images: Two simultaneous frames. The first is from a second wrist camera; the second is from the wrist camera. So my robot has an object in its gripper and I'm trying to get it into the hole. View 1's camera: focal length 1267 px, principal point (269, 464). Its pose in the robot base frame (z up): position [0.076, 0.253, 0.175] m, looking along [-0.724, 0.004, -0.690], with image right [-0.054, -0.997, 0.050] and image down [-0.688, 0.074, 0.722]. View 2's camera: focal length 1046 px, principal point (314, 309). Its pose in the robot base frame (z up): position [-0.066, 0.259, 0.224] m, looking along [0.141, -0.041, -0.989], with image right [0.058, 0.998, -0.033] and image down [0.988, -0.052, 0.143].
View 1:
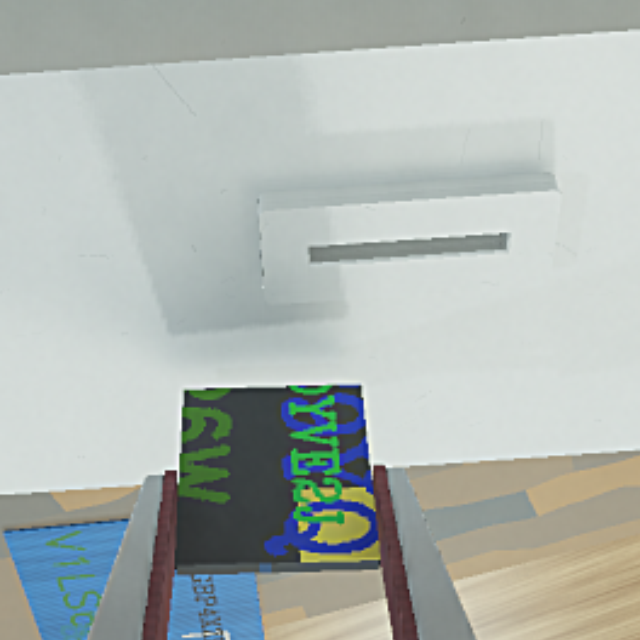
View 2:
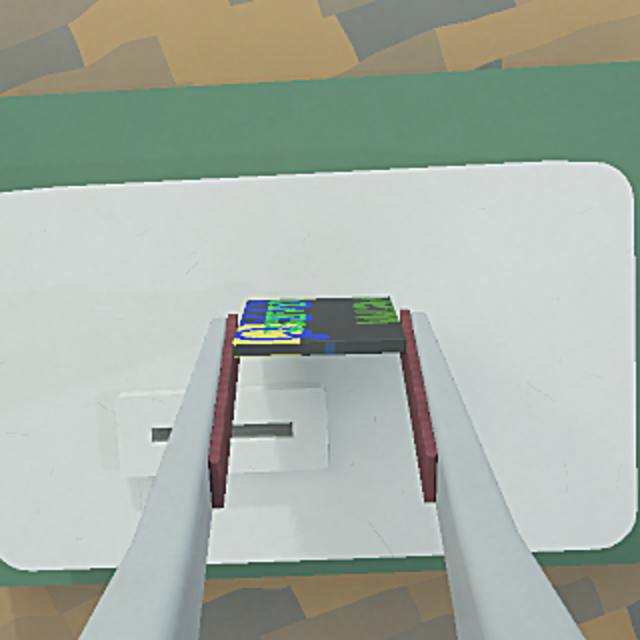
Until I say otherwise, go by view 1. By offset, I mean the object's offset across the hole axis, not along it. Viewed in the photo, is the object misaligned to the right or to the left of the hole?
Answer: Left

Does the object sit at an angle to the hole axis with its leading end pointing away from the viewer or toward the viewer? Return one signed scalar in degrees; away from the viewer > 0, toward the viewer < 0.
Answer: 3

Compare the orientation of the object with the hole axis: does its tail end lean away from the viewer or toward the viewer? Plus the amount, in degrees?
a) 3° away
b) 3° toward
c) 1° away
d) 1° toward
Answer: b

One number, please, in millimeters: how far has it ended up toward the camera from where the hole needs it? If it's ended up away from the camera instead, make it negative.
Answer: -20 mm

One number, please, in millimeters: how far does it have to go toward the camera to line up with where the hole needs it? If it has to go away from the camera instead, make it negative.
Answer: +20 mm

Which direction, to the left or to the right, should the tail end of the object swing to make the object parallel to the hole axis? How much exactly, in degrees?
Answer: right, 1°

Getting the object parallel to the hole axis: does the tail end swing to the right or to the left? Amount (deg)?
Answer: right, 1°
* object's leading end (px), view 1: (272, 391)
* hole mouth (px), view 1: (408, 249)
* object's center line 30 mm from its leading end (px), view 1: (277, 555)
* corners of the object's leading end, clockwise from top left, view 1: (183, 388), (361, 382), (361, 394), (184, 400)
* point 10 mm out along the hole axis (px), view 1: (419, 301)
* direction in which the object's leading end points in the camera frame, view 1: [-0.02, -0.69, 0.73]
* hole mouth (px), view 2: (221, 433)
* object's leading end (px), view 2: (318, 304)
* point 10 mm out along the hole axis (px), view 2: (214, 449)
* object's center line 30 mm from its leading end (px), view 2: (319, 344)
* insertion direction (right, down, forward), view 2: [0.03, -0.14, 0.99]
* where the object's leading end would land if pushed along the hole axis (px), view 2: (318, 303)
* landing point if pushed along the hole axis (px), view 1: (272, 388)

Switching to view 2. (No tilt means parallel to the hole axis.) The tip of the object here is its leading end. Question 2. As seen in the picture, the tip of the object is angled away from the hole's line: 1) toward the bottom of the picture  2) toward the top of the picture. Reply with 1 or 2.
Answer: 2

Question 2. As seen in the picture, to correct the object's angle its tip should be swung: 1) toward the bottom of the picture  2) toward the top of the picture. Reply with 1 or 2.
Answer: 1

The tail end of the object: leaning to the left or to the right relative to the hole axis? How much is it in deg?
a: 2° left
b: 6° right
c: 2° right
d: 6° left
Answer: c

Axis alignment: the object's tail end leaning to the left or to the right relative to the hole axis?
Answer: right
